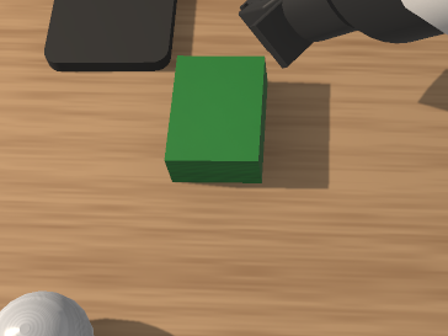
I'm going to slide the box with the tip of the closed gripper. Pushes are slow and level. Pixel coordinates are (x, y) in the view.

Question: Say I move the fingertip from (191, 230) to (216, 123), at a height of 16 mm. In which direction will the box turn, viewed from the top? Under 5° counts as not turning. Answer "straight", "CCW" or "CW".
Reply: straight
